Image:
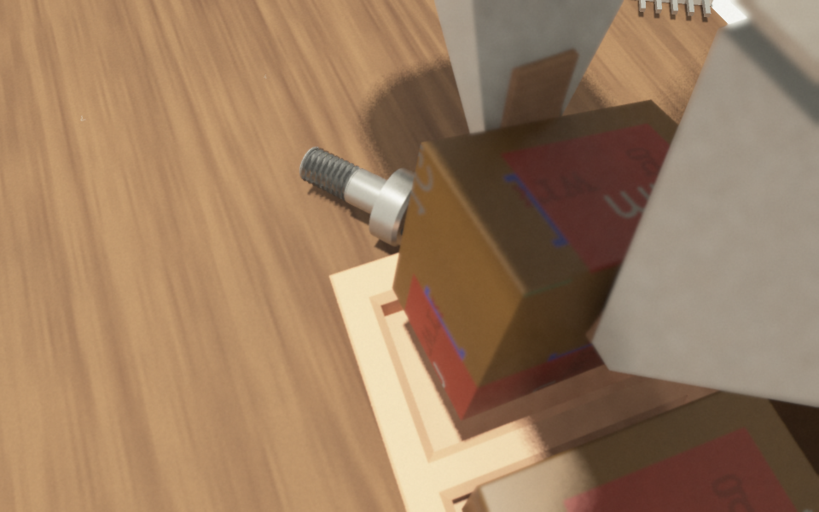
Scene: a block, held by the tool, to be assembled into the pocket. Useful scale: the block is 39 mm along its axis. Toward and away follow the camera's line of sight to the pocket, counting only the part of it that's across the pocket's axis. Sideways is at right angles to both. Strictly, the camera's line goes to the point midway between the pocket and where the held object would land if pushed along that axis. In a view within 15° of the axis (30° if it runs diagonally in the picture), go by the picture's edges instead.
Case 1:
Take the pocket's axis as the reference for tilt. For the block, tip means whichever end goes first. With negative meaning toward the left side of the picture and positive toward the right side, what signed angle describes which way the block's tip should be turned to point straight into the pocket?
+3.3°

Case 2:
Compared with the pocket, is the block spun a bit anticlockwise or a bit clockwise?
anticlockwise

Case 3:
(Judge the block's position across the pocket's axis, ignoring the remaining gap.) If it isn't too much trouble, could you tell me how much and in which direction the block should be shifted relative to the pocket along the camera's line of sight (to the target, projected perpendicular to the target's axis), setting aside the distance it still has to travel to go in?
0.8 mm toward the camera

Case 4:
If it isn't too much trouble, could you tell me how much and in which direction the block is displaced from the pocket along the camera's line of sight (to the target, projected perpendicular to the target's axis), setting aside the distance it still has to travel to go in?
0.8 mm away from the camera

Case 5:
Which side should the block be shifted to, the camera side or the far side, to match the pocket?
The camera side, 0.8 mm.

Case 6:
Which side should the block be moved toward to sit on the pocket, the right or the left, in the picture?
left

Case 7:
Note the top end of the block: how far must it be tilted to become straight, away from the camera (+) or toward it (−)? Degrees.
-14.6°

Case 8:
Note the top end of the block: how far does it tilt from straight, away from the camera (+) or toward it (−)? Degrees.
14.6°
